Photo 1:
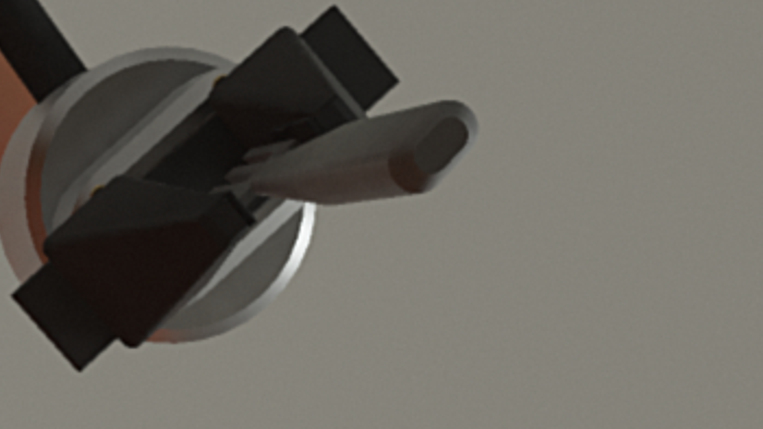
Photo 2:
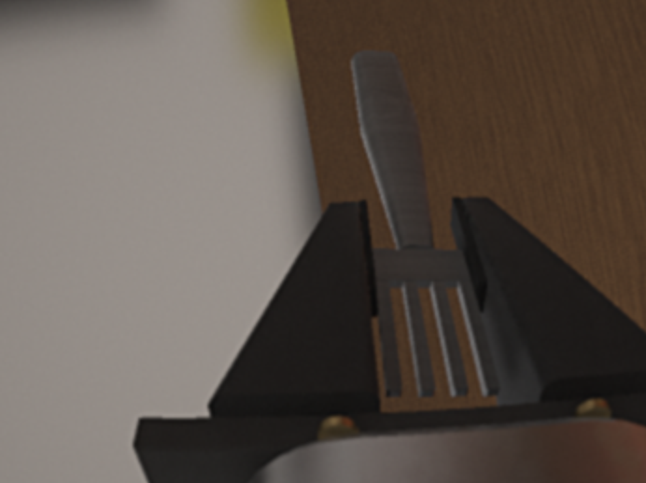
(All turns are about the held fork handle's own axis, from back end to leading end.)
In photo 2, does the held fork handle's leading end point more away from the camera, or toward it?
Away
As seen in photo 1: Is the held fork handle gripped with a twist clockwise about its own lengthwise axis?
No
